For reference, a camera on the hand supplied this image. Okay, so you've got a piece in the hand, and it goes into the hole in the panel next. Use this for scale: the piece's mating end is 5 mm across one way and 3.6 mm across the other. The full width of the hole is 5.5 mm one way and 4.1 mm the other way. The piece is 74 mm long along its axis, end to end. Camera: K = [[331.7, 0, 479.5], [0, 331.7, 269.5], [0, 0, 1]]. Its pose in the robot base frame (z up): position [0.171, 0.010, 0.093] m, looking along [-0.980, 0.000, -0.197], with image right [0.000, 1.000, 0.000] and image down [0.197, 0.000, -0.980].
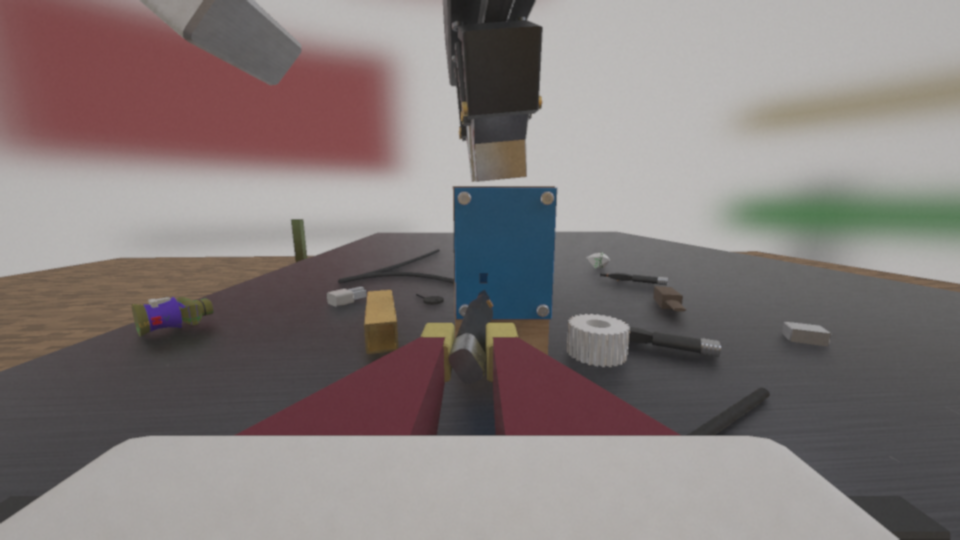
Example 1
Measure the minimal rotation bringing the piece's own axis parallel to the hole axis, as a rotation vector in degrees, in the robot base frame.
[0, -1, 5]

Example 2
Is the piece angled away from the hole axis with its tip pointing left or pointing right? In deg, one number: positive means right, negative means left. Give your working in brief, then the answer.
Tip at [484, 295]
50 mm back along its center line: [474, 334]
If it were straight, that would be at [486, 332]
The difference has a component of 11.9 px left
At about 2.75 px/mm, that's 11.9 / 2.75 = 4.3 mm
Its tail end leans asin(4.3 / 50) = 5° that way, so its tip points right
So: +5

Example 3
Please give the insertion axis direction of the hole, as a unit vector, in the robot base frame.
[-1.00, 0.00, 0.00]

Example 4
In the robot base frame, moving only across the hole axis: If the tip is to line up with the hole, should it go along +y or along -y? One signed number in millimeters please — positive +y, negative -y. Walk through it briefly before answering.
Move right ≈ -0.3 mm, along [0.00, 1.00, 0.00]
Move down in the image ≈ -5.9 mm, along [0.00, 0.00, -1.00]
y: -0.3 × 1.0 + -5.9 × 0.0 = -0.3 mm
So: -0.3

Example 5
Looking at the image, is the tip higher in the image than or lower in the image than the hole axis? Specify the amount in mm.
Lower, 5.9 mm

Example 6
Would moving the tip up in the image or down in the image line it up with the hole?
Up

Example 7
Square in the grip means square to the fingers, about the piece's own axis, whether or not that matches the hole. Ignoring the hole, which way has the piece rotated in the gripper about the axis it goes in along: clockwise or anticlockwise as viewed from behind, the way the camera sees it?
anticlockwise

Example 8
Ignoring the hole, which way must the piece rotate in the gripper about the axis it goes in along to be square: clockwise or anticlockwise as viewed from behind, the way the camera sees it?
clockwise

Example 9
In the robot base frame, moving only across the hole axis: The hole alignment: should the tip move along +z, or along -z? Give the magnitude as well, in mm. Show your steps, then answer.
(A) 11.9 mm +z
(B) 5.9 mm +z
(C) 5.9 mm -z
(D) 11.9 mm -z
Move right ≈ -0.3 mm, along [0.00, 1.00, 0.00]
Move down in the image ≈ -5.9 mm, along [0.00, 0.00, -1.00]
z: -0.3 × 0.0 + -5.9 × -1.0 = 5.9 mm
So: B

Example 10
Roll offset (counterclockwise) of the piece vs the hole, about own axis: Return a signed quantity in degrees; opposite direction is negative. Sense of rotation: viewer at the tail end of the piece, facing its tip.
+31
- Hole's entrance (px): [483, 278]
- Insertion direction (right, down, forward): [0.00, -0.20, 0.98]
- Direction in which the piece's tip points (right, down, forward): [0.09, -0.21, 0.97]
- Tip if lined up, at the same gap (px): [483, 283]
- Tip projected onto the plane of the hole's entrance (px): [484, 288]
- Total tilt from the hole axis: 5°
